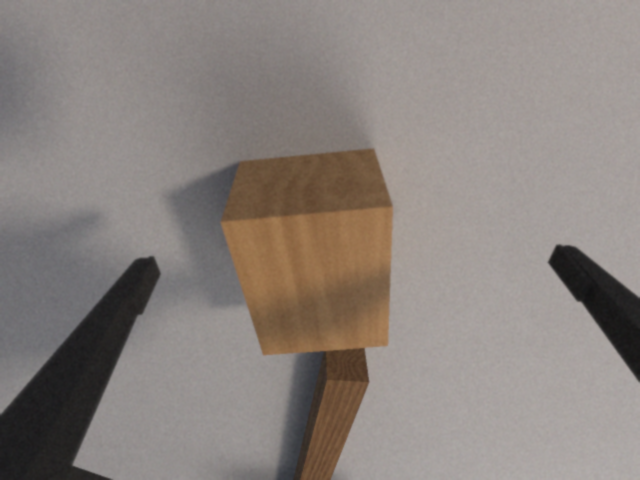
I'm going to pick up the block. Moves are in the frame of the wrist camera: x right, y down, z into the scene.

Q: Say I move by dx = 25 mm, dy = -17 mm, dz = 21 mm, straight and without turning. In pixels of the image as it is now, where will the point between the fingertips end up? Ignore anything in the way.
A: (426, 203)

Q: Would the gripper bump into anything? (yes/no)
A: yes
